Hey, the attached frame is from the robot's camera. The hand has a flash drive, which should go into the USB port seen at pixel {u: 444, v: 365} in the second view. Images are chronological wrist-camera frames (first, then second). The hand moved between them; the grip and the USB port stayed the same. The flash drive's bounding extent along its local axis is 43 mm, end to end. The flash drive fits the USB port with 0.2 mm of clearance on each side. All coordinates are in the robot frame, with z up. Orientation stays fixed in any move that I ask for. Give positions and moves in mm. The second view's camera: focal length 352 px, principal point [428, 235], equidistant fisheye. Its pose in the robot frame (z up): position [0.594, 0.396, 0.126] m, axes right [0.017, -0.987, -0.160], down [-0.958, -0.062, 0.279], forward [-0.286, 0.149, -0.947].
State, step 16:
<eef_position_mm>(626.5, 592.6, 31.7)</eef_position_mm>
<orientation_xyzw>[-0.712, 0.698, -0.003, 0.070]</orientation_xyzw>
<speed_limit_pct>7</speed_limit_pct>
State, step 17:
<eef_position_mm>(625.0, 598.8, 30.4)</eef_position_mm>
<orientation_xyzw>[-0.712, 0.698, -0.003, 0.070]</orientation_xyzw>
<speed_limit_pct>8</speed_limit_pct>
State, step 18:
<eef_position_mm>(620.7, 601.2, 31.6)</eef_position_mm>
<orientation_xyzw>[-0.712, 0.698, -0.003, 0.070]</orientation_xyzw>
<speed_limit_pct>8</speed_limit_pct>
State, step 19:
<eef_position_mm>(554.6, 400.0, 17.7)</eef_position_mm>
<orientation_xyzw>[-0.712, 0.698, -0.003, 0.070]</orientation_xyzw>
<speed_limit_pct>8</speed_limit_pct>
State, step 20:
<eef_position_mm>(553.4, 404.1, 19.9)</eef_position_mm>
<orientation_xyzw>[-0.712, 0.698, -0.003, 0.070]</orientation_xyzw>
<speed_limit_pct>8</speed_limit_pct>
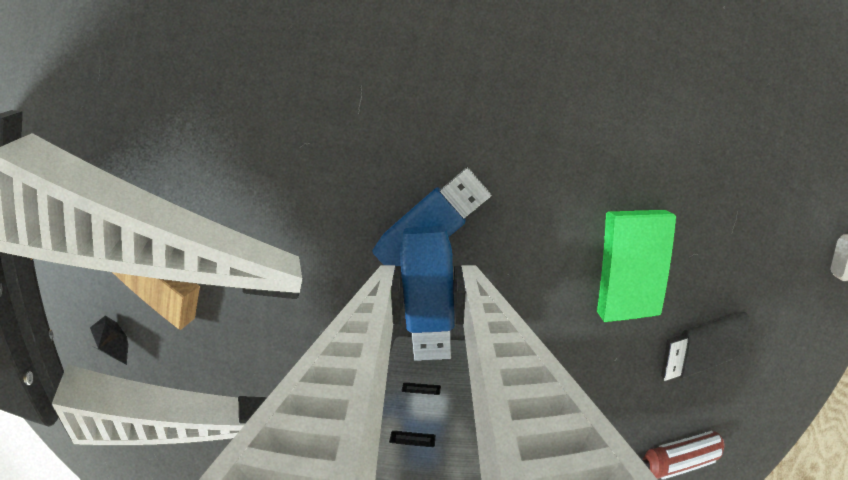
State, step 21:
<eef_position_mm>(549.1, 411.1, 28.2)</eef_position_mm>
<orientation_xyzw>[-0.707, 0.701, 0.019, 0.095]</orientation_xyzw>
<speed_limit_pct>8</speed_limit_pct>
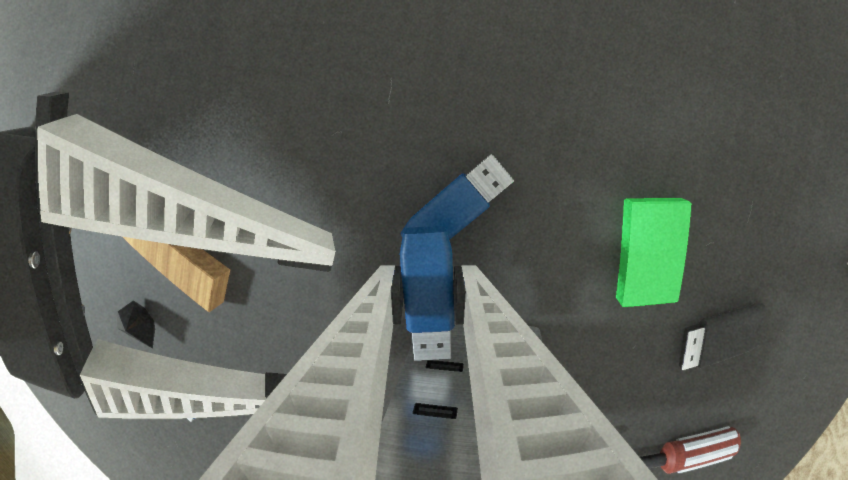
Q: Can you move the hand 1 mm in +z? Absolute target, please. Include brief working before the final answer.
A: Now at (549.1, 411.1, 28.2)
Move by (0.0, 0.0, 1.0)
x: 549.1 + 0.0 = 549.1
y: 411.1 + 0.0 = 411.1
z: 28.2 + 1.0 = 29.2
Answer: (549.1, 411.1, 29.2)
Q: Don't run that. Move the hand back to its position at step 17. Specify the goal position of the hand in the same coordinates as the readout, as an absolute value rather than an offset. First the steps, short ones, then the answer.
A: Now at (549.1, 411.1, 28.2)
Move by (75.9, 187.7, 2.2)
x: 549.1 + 75.9 = 625.0
y: 411.1 + 187.7 = 598.8
z: 28.2 + 2.2 = 30.4
Answer: (625.0, 598.8, 30.4)
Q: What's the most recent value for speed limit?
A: 8%
